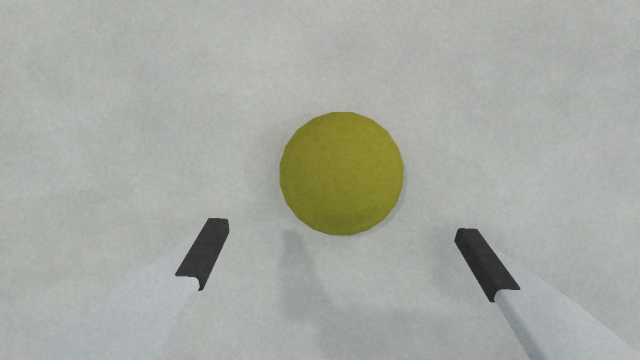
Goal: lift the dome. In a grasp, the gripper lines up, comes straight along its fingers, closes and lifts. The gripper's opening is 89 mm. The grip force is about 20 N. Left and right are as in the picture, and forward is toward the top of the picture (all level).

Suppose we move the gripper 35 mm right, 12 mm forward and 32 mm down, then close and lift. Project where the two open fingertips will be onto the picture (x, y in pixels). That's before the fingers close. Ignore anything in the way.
(319, 184) and (500, 192)

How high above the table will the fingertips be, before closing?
22 mm

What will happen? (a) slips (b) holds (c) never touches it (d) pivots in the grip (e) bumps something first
e

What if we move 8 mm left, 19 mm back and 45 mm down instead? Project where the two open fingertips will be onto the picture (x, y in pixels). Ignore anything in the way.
(239, 236) and (401, 242)

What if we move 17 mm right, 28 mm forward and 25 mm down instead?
(278, 151) and (471, 159)

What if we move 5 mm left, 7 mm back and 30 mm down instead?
(238, 222) and (418, 229)

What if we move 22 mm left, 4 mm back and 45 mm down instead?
(212, 210) and (377, 217)

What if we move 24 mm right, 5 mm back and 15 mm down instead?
(292, 227) and (493, 235)

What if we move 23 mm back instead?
(231, 281) and (451, 290)

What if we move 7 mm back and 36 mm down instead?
(250, 218) and (423, 226)
